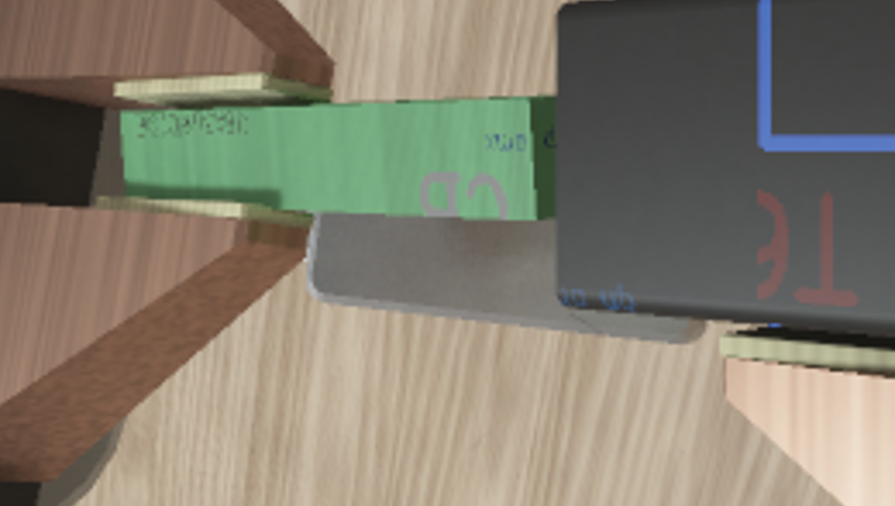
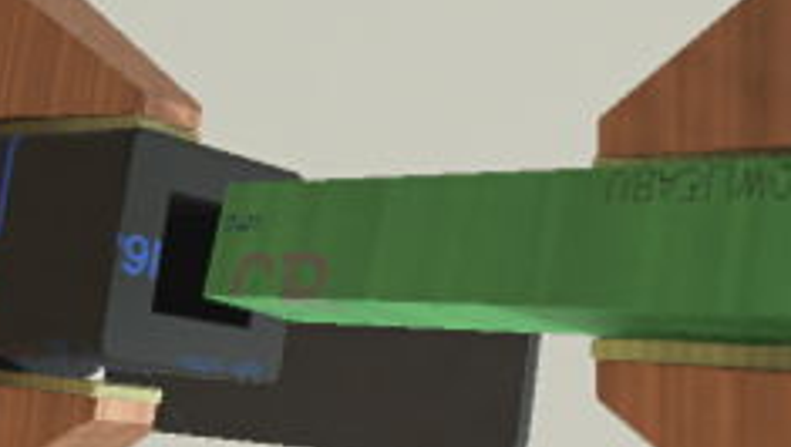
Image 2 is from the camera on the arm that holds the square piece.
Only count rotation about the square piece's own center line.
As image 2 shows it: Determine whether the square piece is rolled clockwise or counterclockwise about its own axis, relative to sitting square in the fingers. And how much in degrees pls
clockwise, 14.4°
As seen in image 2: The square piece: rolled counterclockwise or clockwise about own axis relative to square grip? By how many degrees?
clockwise, 14.4°
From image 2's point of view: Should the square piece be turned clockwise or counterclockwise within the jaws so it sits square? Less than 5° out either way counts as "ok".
counterclockwise
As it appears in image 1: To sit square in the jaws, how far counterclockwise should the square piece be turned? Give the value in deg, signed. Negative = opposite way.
-14.4
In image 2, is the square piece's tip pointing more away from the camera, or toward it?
away
